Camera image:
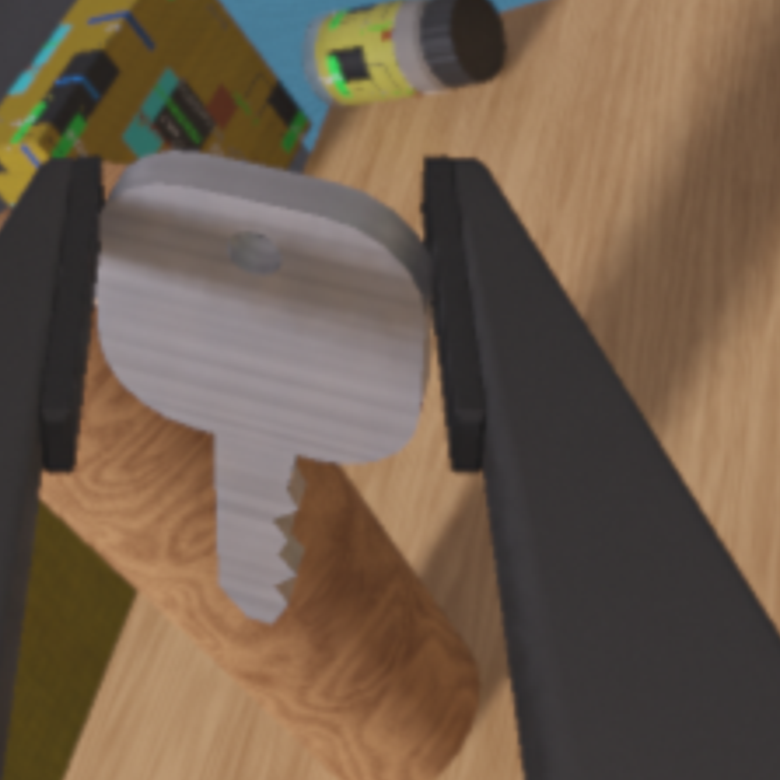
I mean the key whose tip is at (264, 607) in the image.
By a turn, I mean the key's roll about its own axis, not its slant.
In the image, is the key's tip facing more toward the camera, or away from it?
away
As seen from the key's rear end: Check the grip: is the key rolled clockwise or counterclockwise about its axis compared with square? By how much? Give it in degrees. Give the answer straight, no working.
17° clockwise
